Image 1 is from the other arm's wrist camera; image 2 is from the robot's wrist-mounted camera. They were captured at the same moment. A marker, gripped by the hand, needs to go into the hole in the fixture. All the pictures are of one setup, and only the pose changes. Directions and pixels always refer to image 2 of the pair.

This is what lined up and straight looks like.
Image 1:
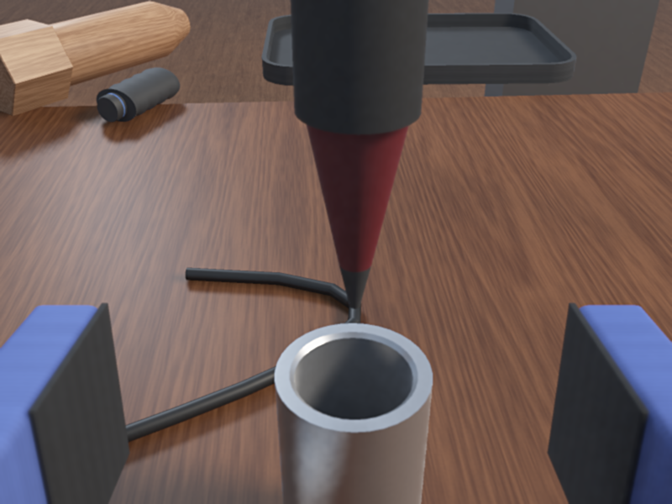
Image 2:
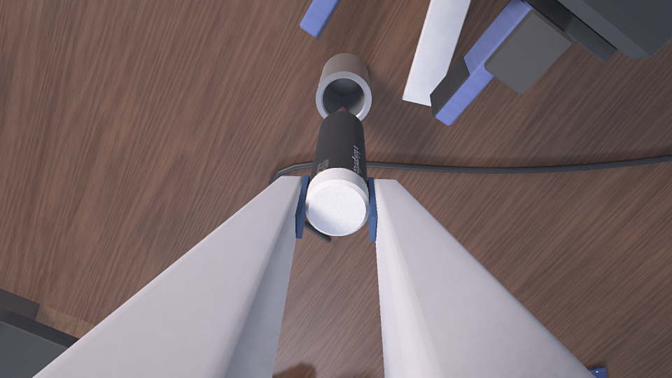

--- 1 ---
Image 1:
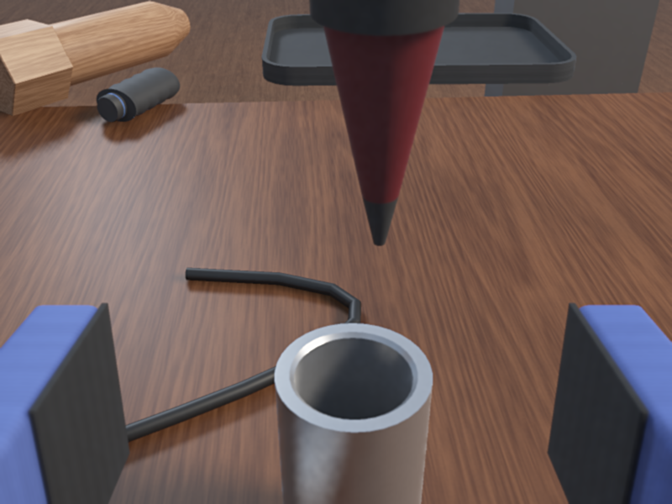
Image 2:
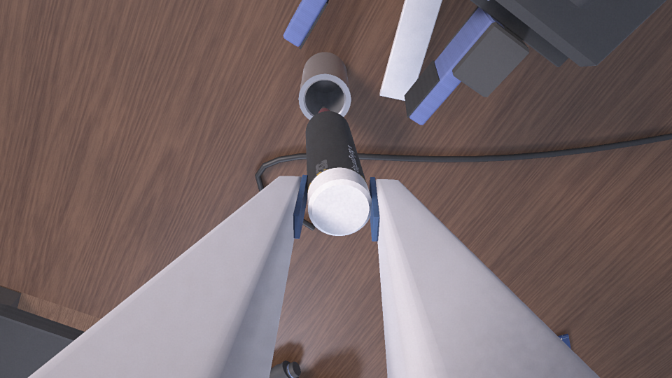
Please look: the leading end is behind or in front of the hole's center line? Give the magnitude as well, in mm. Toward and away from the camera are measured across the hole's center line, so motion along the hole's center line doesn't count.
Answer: 5.3 mm in front

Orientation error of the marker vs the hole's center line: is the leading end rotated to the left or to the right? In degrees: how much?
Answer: 3 degrees left

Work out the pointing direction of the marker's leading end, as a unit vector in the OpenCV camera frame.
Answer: [-0.07, -0.45, 0.89]

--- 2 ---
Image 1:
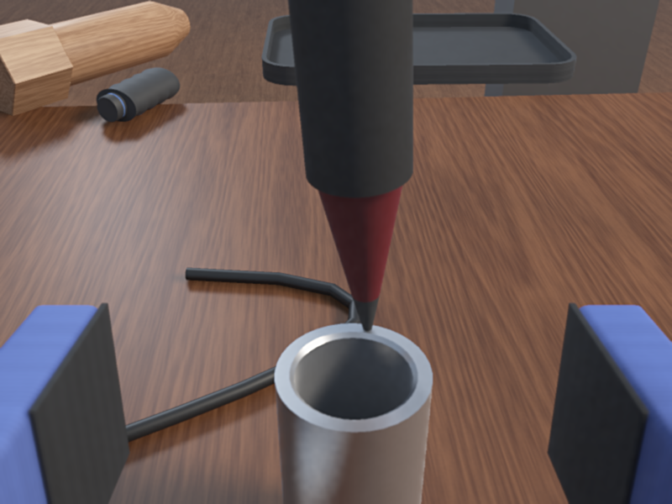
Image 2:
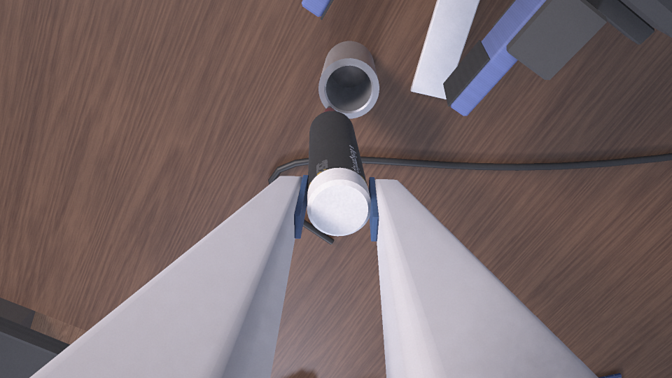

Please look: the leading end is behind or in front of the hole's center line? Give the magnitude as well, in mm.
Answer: 8.7 mm behind

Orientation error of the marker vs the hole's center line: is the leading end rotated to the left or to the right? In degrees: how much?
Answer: 4 degrees left

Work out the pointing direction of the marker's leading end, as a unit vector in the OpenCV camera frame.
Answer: [-0.04, -0.45, 0.89]
